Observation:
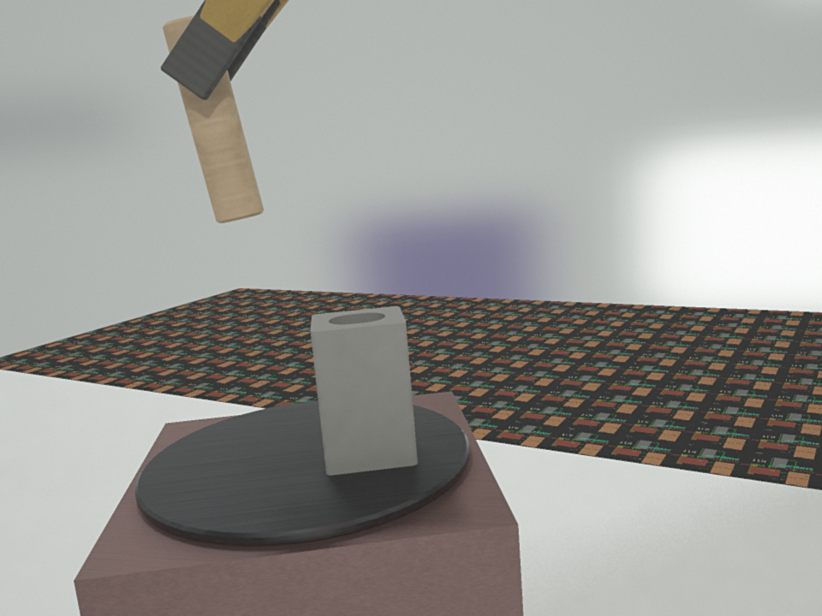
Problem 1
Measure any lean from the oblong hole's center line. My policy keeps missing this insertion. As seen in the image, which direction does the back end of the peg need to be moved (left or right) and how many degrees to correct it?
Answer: Right, 8 degrees
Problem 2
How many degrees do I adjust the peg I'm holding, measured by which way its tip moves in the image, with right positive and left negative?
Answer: -8°
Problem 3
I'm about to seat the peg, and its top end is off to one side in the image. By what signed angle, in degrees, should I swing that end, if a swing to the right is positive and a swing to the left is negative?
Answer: 8°
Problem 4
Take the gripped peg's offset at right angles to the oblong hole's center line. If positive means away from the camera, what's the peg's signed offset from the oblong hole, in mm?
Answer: +15.4 mm
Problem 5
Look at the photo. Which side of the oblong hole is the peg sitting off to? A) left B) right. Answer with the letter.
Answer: A
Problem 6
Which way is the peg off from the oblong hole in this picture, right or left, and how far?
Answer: Left, 27.0 mm
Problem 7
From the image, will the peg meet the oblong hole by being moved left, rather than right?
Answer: No
